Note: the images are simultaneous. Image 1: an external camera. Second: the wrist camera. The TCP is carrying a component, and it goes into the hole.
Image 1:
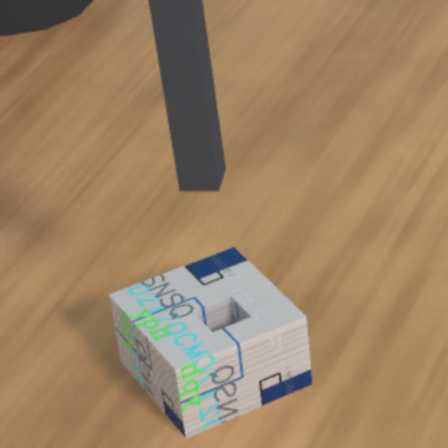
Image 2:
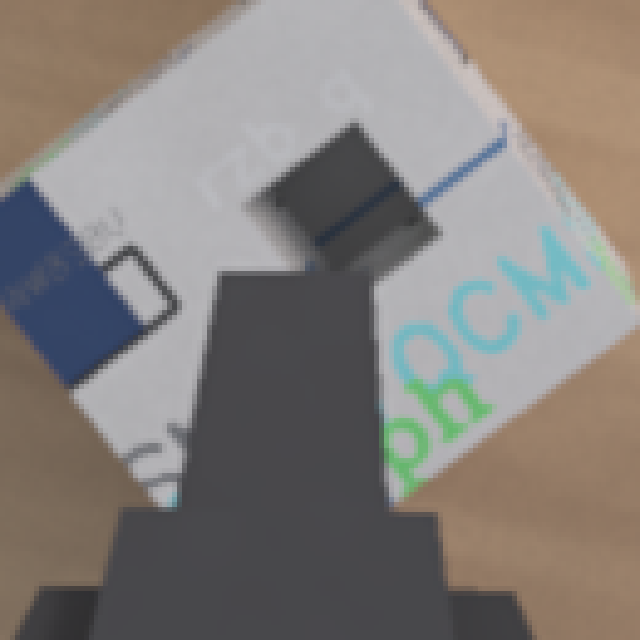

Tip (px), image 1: [202, 179]
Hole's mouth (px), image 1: [221, 313]
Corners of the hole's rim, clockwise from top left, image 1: [192, 311], [230, 296], [251, 316], [212, 332]
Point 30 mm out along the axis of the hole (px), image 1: [209, 220]
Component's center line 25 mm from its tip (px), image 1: [190, 95]
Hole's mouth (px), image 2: [342, 220]
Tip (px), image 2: [295, 346]
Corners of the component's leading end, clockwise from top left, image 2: [218, 270], [373, 272], [371, 422], [217, 420]
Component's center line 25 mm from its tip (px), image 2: [289, 448]
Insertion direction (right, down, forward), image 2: [0.03, -0.14, 0.99]
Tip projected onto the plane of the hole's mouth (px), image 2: [320, 230]
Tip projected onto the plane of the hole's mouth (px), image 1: [219, 310]
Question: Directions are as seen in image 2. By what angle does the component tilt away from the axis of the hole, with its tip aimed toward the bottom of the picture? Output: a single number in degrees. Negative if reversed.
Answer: -1
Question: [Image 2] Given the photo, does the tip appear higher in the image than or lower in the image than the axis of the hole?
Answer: Lower
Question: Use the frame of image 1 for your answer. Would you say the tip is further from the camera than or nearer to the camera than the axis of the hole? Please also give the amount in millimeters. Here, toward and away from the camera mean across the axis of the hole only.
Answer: 1.9 mm further
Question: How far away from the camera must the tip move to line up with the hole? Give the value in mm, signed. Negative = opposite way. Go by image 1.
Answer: -1.9
